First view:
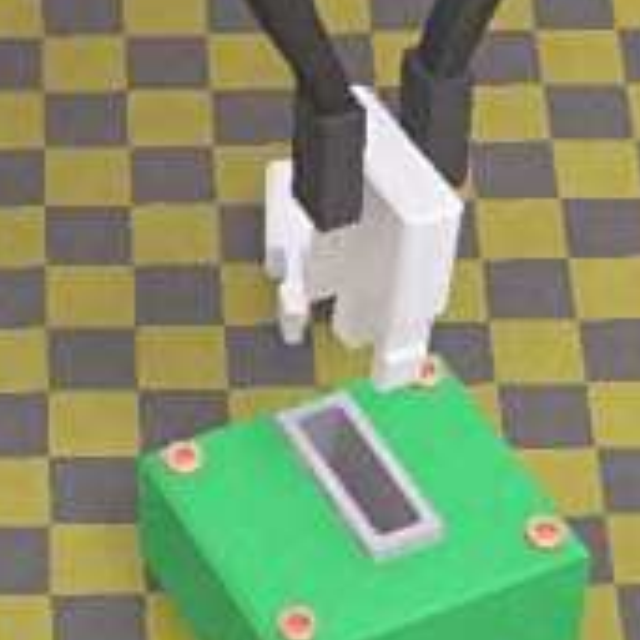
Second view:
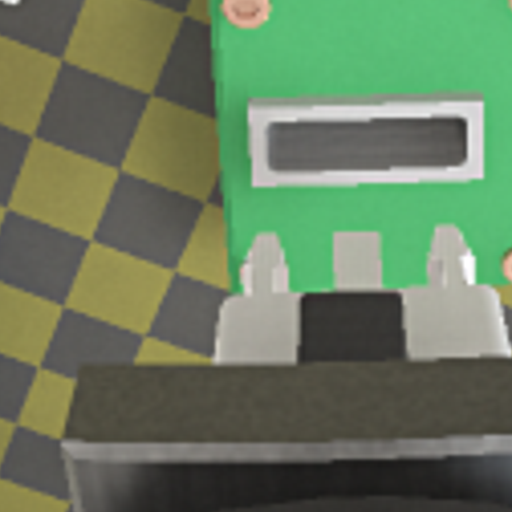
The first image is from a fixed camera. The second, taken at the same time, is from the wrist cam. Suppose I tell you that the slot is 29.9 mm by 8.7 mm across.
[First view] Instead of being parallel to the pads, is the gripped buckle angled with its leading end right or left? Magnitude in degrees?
left, 4°

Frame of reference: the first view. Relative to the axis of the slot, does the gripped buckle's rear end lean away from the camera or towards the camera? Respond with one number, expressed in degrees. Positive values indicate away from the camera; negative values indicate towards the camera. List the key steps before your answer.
If it were straight, the gripped buckle would be seen about 45° from end-on
It's seen about 47° from end-on
Its rear end leans 47 - 45 = 2° away from the camera, so its leading end points towards the camera
So: 2

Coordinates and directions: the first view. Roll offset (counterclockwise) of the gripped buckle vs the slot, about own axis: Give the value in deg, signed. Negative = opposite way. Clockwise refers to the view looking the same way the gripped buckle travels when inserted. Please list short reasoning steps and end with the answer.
Across its leading end, its midline runs from [340, 341] to [380, 328]
Matched to the slot, that would run from [340, 340] to [380, 329]
So it's rolled about 1° counterclockwise
So: 1
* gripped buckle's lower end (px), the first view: [360, 334]
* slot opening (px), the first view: [358, 469]
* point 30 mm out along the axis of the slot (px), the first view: [366, 342]
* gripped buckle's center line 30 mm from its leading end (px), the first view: [380, 195]
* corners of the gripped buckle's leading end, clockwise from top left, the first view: [302, 291], [341, 279], [419, 379], [379, 392]
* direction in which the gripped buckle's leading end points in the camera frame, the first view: [-0.07, 0.72, 0.69]
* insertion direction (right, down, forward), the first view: [-0.01, 0.70, 0.71]
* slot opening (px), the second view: [367, 144]
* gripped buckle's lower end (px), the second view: [357, 254]
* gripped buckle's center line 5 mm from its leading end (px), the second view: [358, 274]
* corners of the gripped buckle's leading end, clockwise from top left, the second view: [255, 233], [456, 224], [457, 274], [259, 283]
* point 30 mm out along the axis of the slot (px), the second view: [373, 255]
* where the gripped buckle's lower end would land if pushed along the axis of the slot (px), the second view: [352, 145]
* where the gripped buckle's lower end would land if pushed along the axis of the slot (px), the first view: [352, 461]

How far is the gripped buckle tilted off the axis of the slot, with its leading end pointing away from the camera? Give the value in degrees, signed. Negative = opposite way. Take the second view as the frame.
4
